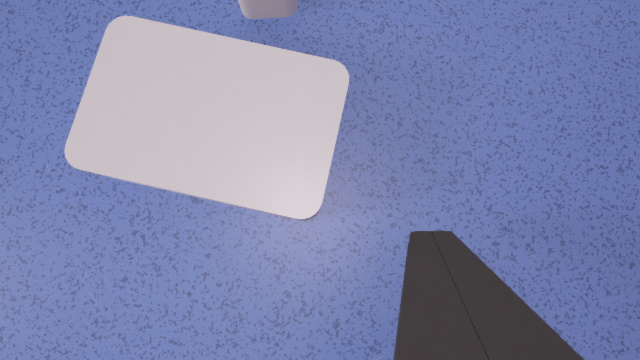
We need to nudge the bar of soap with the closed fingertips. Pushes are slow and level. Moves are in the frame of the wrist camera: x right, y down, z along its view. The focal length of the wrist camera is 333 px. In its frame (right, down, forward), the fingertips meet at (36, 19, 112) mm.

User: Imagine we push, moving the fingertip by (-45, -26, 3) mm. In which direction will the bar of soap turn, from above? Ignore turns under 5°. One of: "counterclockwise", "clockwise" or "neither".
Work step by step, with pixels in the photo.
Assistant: The push goes from (427, 237) to (294, 160).
In the photo, it goes mostly left.
The center of mass is at (220, 124). Projected to the push's height, it's at (213, 117).
The push's line passes through the center of mass.
Pushing left, through the center of mass, slides it with almost no turn.
Answer: neither

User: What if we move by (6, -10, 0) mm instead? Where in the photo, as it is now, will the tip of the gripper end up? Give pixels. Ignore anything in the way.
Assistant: (446, 208)
